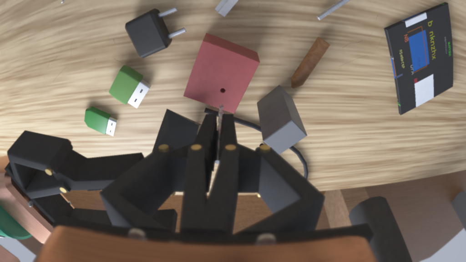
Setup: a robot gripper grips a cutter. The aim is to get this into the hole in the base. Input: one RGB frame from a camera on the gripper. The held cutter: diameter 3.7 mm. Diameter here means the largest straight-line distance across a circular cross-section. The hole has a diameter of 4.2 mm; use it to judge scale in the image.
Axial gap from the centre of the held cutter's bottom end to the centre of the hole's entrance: 19.5 mm
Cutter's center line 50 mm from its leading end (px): (218,149)

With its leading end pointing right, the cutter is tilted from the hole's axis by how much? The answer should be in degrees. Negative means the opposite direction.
0
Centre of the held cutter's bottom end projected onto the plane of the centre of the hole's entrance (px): (222,93)
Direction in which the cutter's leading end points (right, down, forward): [0.00, -0.61, 0.79]

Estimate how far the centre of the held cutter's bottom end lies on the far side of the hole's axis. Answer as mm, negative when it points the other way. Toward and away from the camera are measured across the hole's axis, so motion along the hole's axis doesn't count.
+2.3

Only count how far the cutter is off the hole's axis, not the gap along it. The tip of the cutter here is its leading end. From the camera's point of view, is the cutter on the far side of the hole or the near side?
The far side
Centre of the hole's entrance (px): (222,90)
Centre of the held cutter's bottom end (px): (221,105)
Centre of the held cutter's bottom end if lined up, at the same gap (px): (221,102)

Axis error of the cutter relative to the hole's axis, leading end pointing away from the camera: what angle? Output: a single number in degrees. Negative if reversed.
0
